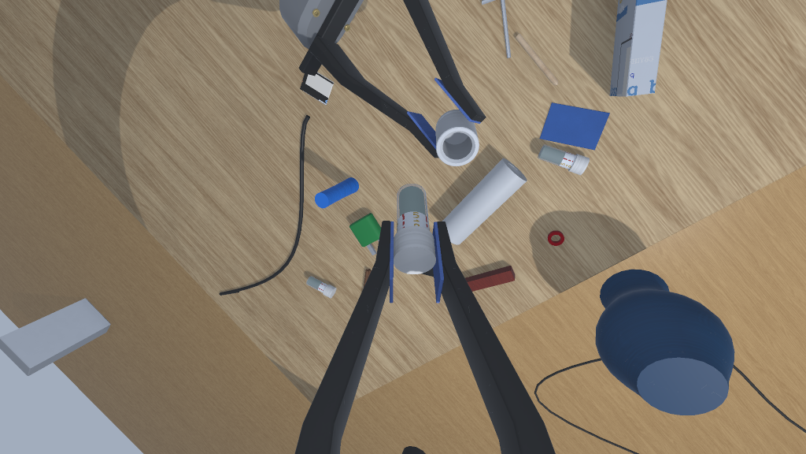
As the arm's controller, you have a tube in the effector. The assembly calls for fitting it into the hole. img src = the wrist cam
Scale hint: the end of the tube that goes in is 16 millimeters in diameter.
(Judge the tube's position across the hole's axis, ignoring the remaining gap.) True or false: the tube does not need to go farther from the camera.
True

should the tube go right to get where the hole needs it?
yes

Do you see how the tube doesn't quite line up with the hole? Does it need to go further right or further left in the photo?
It needs to go further right.

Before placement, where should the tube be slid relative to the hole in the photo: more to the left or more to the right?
It should be slid more to the right.

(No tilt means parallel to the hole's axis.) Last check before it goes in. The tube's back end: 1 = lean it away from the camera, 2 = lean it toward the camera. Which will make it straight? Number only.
2

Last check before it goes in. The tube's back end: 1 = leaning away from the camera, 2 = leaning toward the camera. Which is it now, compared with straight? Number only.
1

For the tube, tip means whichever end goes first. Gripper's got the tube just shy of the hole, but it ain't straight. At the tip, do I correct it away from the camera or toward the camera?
Away

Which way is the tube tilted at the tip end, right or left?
Left

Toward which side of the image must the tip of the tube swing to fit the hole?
Right

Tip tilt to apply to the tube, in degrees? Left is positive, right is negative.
-4°
